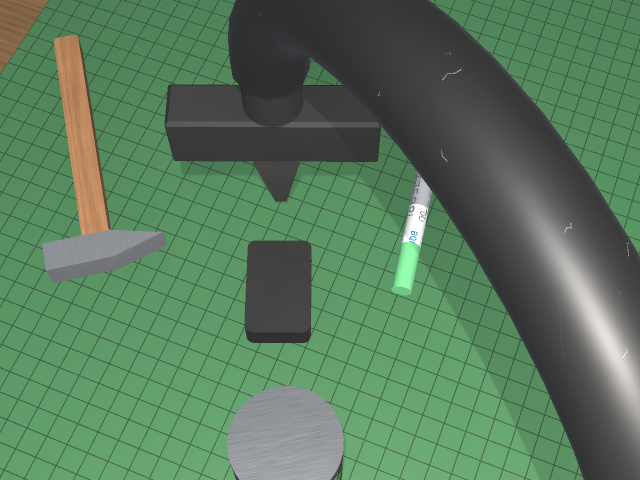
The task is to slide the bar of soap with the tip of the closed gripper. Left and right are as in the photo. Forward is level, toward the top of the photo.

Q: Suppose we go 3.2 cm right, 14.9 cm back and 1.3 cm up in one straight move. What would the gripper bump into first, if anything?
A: The bar of soap
